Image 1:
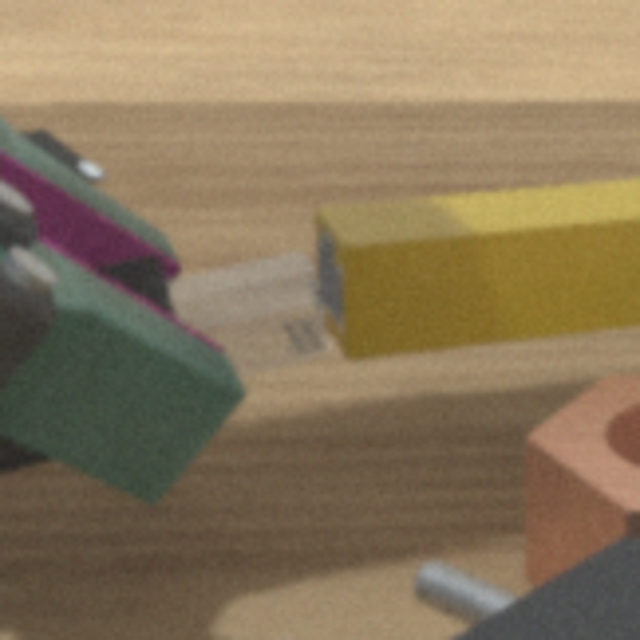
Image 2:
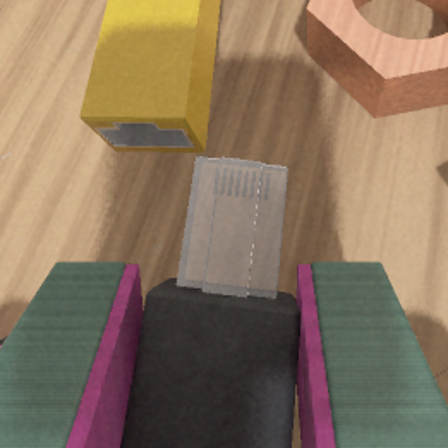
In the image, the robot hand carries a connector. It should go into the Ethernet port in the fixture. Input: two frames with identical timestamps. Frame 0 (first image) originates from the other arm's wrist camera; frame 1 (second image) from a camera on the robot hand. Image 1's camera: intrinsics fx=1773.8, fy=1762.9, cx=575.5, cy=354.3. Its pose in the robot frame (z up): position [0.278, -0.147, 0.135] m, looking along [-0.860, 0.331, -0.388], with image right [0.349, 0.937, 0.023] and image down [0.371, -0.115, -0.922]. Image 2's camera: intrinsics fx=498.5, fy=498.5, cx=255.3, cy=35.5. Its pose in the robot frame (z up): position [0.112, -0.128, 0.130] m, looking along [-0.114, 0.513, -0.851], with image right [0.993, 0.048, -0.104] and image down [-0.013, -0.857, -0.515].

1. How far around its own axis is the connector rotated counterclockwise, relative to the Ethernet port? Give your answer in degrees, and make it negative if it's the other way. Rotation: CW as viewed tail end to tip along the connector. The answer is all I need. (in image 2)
-6
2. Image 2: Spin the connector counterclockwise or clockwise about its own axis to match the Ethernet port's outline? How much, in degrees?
Counterclockwise, 6°
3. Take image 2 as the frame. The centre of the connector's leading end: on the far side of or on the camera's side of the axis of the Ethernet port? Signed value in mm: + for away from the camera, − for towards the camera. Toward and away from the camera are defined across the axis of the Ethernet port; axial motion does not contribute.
-7.0
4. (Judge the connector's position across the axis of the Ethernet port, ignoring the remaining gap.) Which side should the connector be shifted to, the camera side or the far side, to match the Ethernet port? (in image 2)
The far side, 7.0 mm.
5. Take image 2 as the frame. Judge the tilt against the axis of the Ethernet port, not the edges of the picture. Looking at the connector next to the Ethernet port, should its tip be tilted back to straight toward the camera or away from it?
Its tip should be tilted back away from the camera.
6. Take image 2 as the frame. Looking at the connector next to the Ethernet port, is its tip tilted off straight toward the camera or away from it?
Its tip is tilted off toward the camera.
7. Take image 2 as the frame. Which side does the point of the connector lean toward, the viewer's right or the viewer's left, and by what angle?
The viewer's right, 2°
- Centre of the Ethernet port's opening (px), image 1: (329, 283)
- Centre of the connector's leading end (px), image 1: (318, 304)
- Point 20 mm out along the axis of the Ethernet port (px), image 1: (155, 301)
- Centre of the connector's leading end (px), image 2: (243, 164)
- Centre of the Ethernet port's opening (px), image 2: (146, 137)
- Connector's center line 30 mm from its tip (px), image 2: (209, 441)
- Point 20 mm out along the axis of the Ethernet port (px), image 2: (120, 292)
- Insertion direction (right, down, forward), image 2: [0.05, -0.86, 0.51]
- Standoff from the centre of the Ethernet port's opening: 4.6 mm
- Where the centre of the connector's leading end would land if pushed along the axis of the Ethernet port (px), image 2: (245, 130)
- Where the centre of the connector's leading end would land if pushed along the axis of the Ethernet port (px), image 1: (360, 299)
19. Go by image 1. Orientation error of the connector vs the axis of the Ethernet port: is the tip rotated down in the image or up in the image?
Up
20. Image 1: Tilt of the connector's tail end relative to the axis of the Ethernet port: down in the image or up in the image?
Down
